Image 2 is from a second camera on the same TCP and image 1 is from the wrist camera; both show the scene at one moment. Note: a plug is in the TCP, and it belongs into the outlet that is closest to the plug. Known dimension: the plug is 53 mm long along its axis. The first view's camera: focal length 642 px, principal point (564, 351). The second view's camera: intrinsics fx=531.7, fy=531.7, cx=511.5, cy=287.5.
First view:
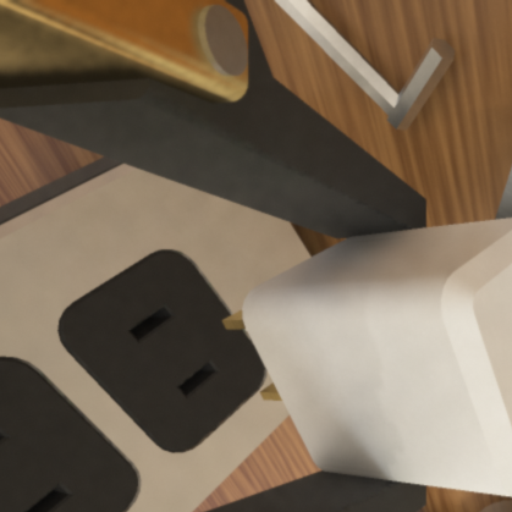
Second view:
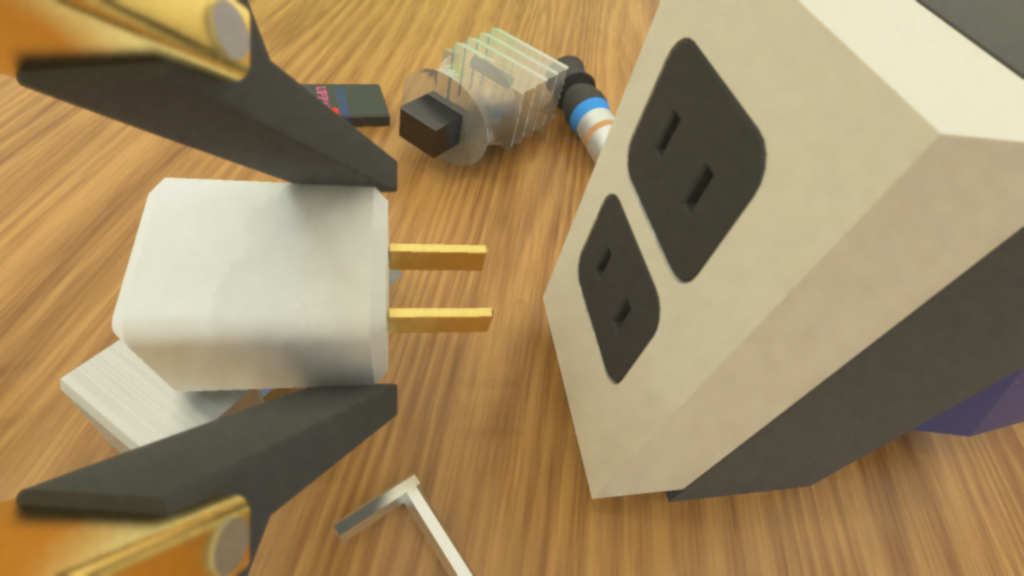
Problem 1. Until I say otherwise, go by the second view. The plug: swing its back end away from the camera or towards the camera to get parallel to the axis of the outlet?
towards

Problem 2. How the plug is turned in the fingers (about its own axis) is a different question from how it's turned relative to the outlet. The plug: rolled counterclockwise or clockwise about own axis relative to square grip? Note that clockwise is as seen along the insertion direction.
counterclockwise

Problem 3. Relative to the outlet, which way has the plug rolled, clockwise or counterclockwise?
clockwise
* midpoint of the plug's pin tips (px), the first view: (257, 351)
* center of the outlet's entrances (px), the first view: (176, 351)
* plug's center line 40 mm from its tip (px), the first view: (458, 352)
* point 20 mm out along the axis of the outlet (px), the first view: (242, 351)
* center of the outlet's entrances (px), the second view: (611, 288)
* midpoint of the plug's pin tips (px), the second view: (488, 288)
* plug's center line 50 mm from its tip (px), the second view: (178, 287)
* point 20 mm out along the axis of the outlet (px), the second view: (510, 288)
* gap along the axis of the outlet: 0.0240 m
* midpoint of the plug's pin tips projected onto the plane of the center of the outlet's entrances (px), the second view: (611, 288)
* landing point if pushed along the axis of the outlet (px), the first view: (176, 351)
